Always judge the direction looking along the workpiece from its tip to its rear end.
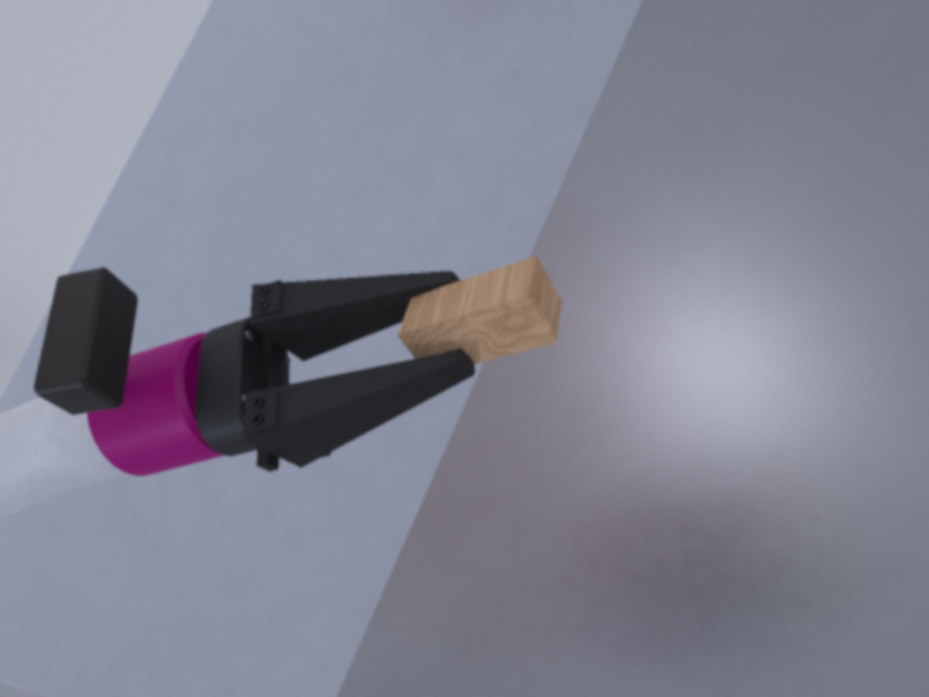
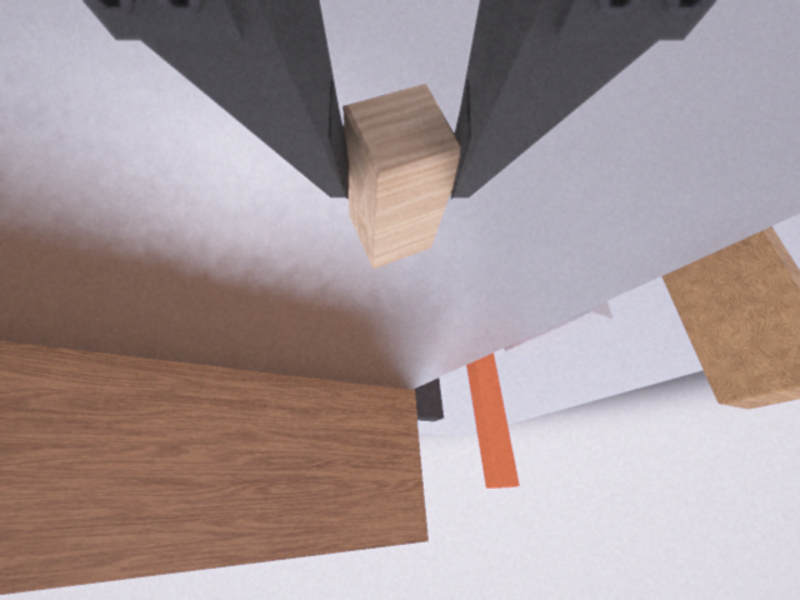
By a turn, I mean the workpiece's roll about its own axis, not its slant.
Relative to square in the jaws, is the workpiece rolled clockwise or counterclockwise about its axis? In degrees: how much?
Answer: 23.4° clockwise
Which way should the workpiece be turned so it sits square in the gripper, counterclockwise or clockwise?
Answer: counterclockwise
